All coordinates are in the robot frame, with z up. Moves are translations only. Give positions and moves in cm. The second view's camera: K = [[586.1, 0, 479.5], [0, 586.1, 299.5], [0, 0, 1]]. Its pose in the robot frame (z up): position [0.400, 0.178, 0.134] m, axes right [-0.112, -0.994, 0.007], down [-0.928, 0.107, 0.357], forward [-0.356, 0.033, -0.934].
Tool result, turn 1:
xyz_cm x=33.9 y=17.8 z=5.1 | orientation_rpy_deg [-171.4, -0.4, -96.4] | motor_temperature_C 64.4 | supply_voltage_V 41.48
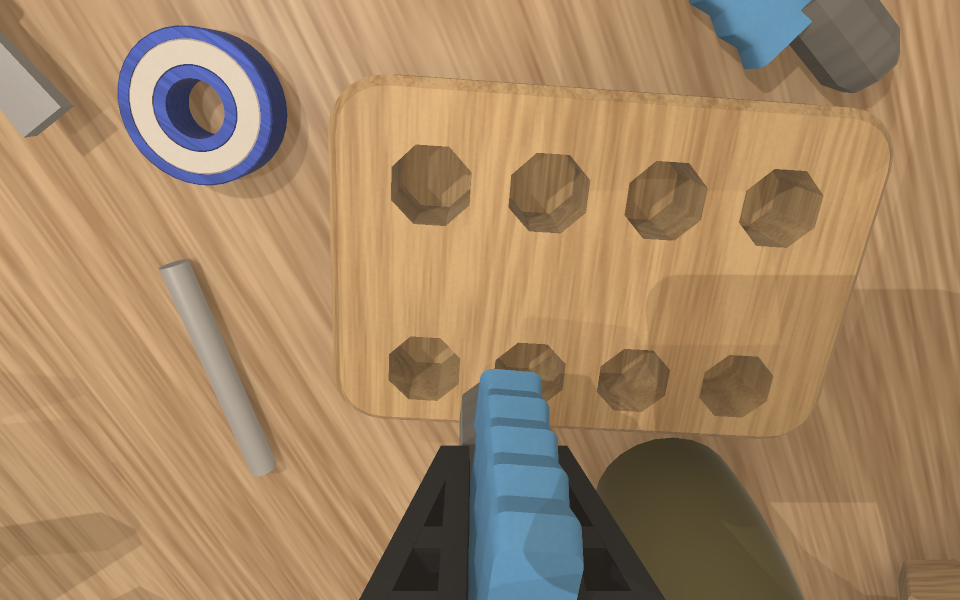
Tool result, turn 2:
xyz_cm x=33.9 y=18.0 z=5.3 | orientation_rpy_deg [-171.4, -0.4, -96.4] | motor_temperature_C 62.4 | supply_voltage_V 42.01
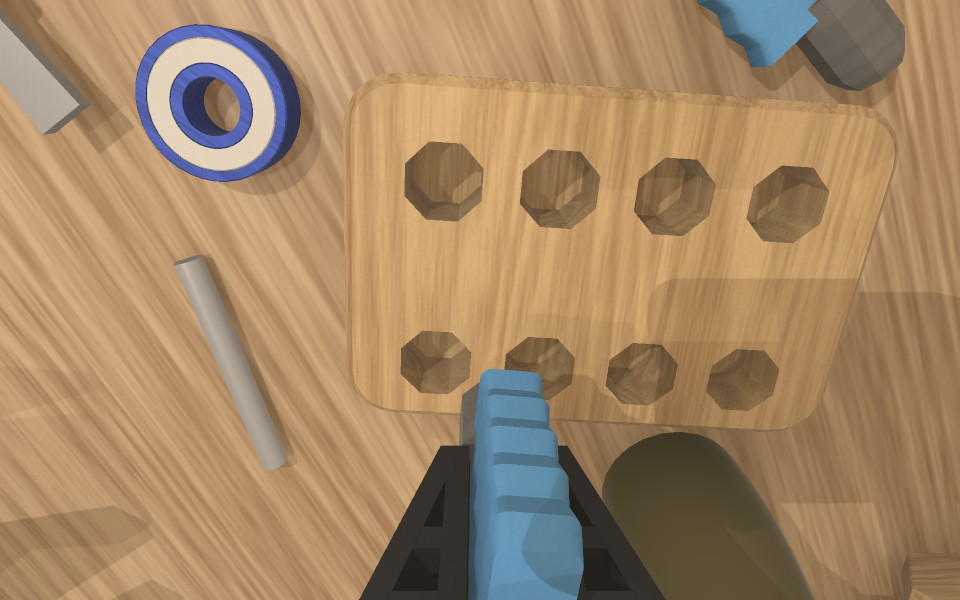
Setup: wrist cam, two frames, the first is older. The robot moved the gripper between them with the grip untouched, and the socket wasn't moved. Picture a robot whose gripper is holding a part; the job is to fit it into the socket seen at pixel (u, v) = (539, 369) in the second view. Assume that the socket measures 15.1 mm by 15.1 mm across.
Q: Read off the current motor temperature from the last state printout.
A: 62.4 C
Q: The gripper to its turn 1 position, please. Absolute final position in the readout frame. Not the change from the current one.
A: x=33.9 y=17.8 z=5.1
